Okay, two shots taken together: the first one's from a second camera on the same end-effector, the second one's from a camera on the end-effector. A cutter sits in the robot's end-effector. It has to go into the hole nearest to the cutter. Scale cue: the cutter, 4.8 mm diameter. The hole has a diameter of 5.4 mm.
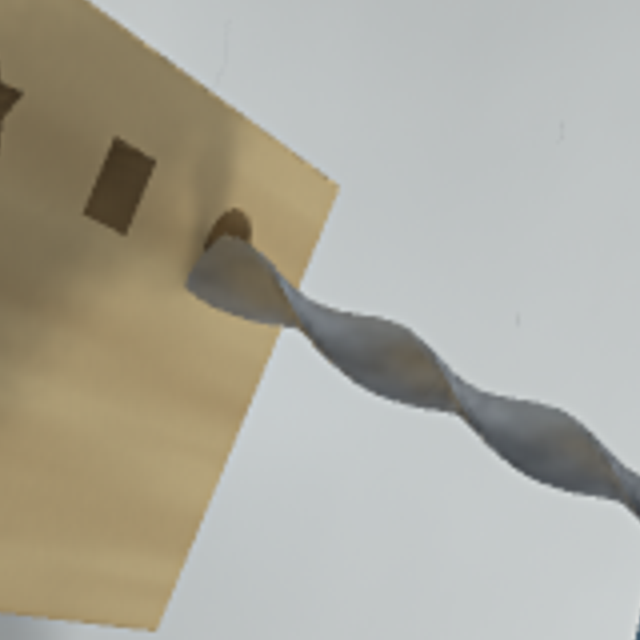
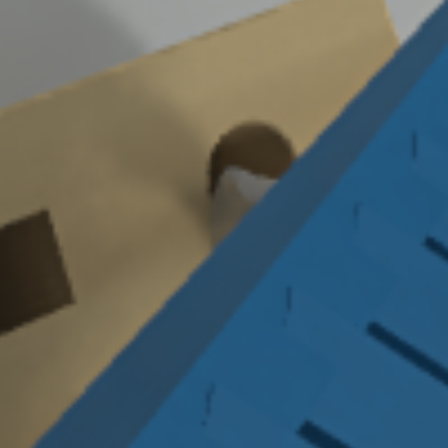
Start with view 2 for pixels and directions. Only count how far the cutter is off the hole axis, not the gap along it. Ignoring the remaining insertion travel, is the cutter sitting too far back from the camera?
No.
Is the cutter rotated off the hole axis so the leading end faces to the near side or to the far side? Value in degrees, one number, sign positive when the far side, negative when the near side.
-4
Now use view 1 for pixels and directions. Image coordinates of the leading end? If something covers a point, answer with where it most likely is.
[206, 262]
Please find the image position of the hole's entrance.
[227, 248]
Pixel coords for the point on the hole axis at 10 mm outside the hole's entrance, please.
[357, 299]
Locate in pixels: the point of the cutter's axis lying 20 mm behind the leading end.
[468, 402]
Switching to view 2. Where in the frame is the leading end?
[227, 215]
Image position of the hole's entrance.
[253, 172]
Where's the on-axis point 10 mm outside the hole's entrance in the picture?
[330, 132]
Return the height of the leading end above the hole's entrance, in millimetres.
0.3
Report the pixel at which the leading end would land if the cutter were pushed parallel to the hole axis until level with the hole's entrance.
[225, 216]
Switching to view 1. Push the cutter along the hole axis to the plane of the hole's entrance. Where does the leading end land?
[202, 260]
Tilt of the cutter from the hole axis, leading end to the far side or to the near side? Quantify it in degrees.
4° to the near side
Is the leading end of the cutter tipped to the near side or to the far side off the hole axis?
Near side
